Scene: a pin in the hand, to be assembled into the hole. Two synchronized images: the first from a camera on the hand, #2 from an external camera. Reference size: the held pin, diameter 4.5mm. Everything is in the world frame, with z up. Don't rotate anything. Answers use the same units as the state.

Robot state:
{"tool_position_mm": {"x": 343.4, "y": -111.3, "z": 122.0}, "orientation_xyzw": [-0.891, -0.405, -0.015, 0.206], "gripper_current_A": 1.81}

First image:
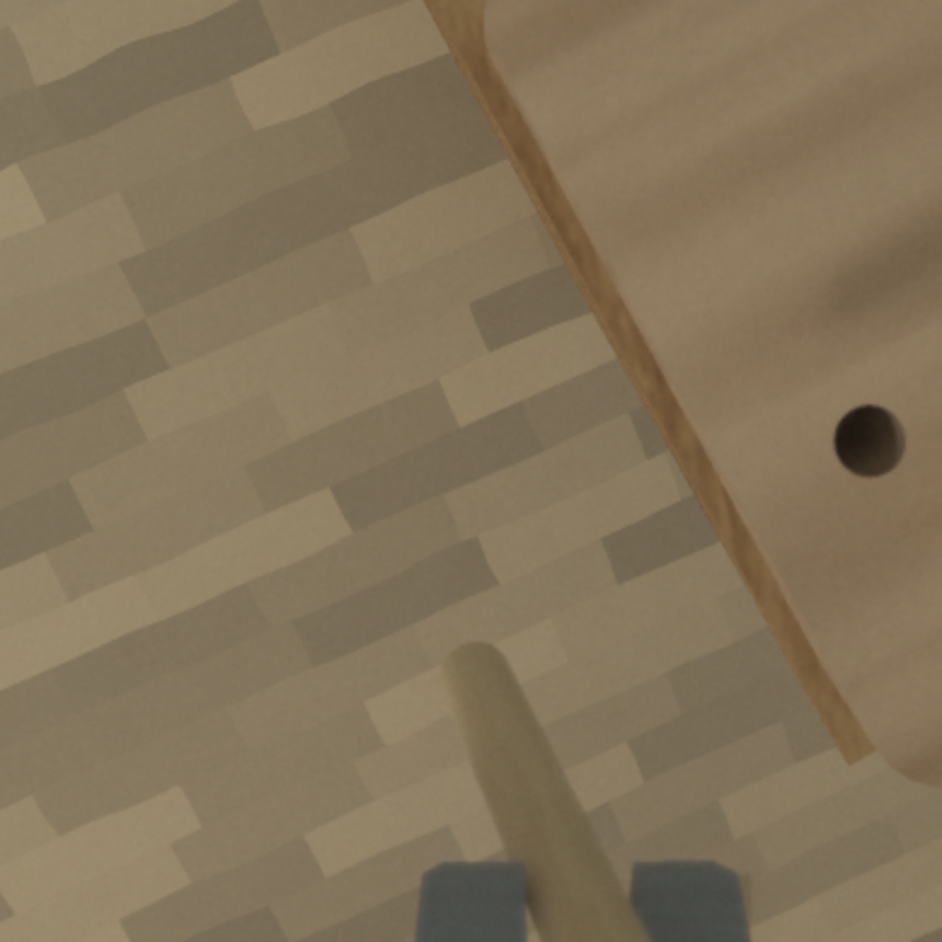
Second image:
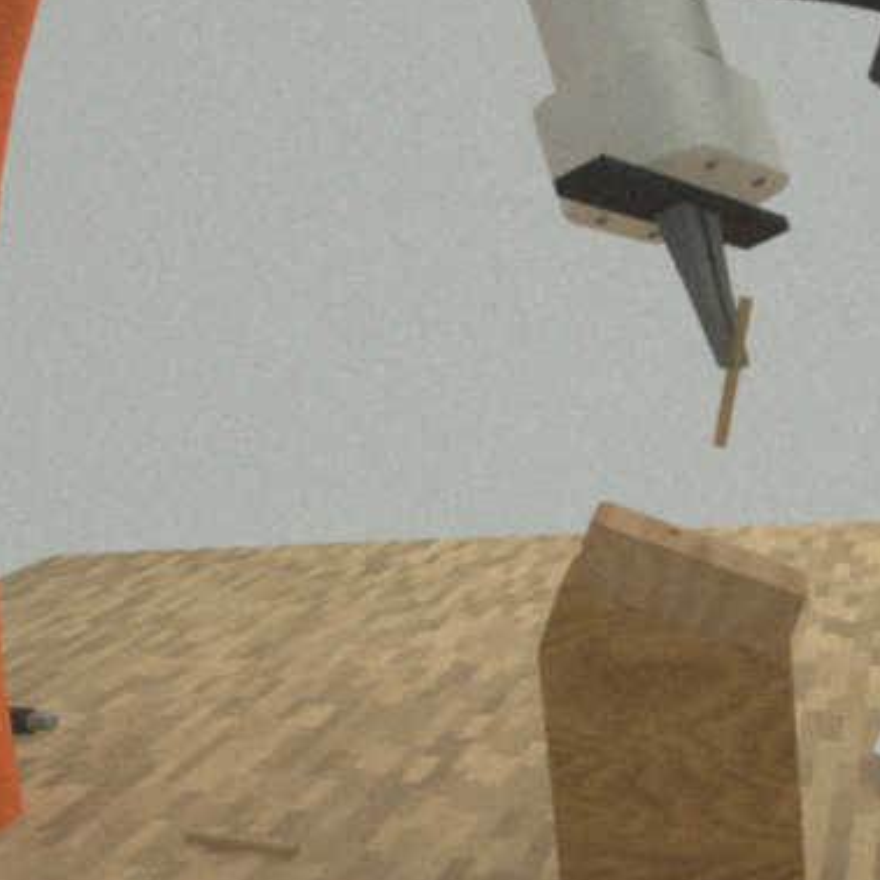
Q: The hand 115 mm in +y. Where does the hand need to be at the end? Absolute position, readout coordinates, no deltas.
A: {"x": 343.4, "y": 3.7, "z": 122.0}
